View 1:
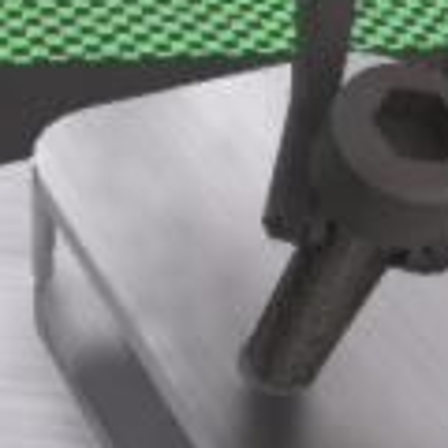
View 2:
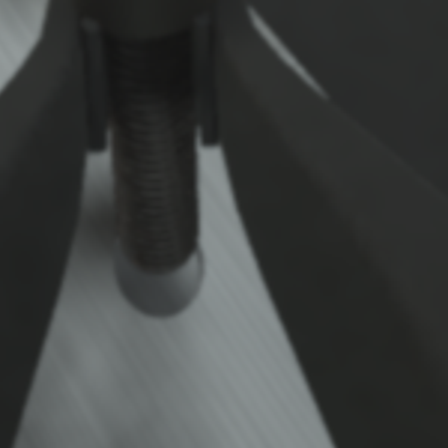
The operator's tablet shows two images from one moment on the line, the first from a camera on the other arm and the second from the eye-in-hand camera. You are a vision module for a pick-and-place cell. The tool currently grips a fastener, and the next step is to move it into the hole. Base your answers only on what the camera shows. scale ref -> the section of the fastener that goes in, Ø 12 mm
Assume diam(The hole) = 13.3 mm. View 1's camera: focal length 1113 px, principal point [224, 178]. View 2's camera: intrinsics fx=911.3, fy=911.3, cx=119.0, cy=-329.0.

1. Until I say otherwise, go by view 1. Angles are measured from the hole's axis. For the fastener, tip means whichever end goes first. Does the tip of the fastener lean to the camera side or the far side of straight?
It leans to the far side, by 17°.

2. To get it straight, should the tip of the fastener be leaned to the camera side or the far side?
Lean it 17° to the camera side.

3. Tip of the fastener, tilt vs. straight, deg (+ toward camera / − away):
-17°

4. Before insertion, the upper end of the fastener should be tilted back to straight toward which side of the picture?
Left

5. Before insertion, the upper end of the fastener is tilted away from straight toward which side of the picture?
Right

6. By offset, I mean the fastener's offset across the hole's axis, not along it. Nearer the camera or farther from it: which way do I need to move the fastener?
Farther from it.
